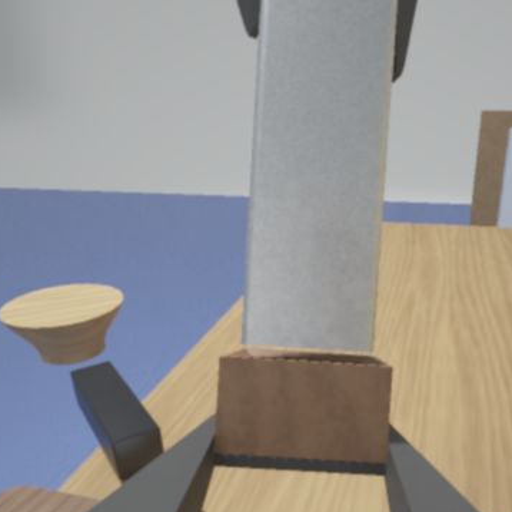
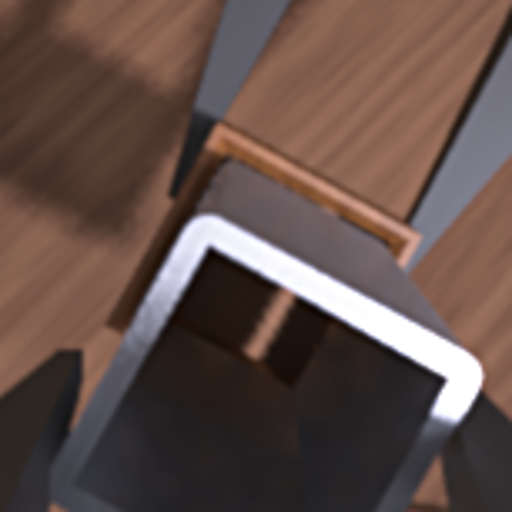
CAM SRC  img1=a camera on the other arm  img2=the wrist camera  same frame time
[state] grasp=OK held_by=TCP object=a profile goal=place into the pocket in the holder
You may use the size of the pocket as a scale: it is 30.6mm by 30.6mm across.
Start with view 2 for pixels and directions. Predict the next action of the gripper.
It's lined up and straight, so guide it straight in.
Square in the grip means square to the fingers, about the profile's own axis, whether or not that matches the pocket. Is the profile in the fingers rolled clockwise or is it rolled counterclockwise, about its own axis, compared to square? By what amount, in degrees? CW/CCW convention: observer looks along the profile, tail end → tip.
Clockwise, 27°
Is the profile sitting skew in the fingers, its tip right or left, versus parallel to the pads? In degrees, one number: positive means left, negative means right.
0
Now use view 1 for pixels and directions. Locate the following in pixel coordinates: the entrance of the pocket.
[306, 355]
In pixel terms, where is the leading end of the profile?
[307, 345]
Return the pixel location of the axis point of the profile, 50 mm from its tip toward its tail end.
[320, 141]
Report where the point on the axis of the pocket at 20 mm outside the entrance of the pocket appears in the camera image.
[312, 275]
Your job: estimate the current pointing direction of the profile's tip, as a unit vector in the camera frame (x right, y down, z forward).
[-0.06, 1.00, 0.04]
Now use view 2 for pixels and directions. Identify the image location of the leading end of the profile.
[263, 283]
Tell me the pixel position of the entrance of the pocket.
[263, 281]
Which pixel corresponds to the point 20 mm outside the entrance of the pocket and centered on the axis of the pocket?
[263, 301]
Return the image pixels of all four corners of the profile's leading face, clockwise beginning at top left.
[226, 155], [391, 247], [299, 409], [134, 319]
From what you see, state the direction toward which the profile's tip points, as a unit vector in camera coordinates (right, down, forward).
[-0.03, -0.05, 1.00]
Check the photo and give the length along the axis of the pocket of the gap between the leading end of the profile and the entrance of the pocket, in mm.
3 mm
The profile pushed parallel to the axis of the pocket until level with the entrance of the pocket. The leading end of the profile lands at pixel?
[263, 281]
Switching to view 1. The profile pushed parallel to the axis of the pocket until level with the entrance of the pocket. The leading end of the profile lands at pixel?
[306, 355]
